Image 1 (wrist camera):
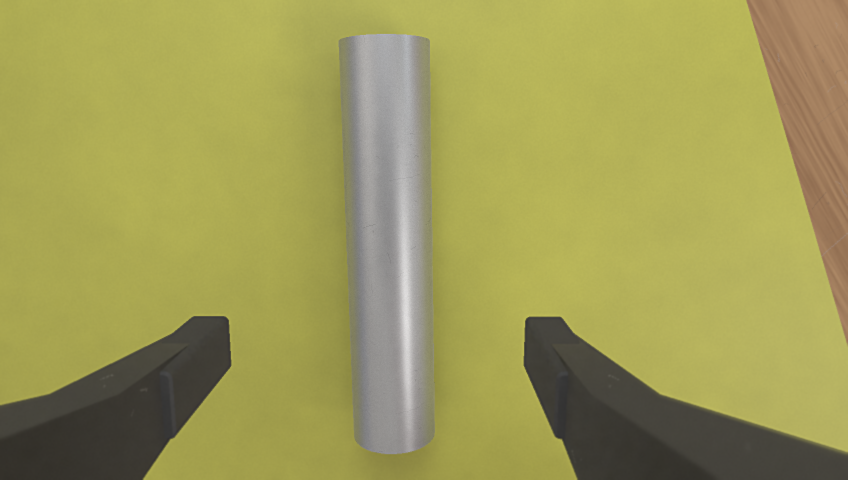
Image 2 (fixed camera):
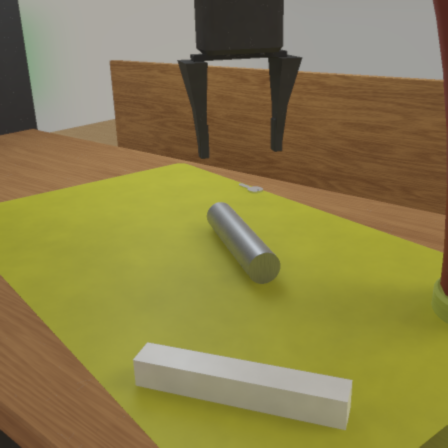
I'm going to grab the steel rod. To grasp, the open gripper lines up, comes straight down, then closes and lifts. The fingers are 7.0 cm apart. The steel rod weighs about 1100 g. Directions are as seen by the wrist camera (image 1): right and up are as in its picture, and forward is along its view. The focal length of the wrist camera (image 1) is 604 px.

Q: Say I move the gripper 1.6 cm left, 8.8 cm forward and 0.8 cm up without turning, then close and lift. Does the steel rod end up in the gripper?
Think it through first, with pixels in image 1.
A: Open fingertips: [262, 281] and [444, 282]
Their height above the table: 2.7 cm
Way in: clear.
The fingers overlap it by 0.7 cm from their tips.
They meet a corner or a slope.
That's too steep for friction to hold.
Answer: No

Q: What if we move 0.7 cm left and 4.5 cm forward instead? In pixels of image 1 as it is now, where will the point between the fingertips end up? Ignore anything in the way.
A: [366, 318]

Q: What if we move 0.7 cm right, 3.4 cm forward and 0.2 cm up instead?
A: [409, 314]
